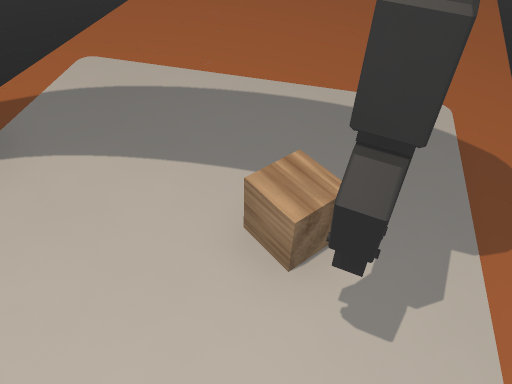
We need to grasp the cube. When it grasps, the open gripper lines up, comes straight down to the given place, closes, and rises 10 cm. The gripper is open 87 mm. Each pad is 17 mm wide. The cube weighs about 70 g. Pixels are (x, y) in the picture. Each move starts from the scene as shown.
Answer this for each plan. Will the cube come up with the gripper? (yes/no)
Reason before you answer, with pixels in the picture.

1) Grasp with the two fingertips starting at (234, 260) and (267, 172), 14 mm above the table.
Way in: clear.
The fingers overlap it by 35 mm from their tips.
They meet a corner or a slope.
That's too steep for friction to hold.
Answer: no

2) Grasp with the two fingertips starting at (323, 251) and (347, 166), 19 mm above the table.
Way in: clear.
The fingers overlap it by 30 mm from their tips.
They meet a corner or a slope.
That's too steep for friction to hold.
Answer: no
